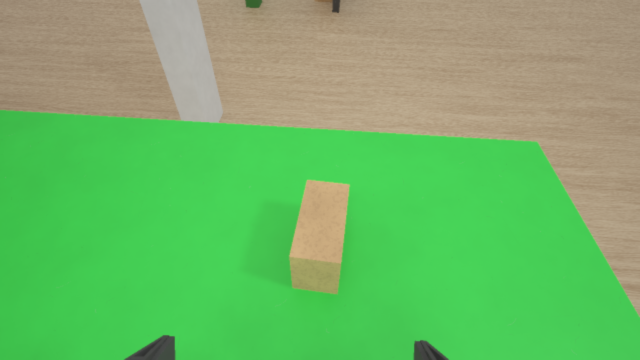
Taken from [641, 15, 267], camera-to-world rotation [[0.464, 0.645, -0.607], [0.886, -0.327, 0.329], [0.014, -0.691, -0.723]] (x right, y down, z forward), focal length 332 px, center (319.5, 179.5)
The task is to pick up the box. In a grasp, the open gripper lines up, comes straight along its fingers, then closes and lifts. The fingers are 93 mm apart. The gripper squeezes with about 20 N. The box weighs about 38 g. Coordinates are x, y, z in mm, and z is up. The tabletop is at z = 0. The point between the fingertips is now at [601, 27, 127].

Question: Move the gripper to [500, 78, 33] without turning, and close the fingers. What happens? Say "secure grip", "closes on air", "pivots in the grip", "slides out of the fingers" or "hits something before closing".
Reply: secure grip
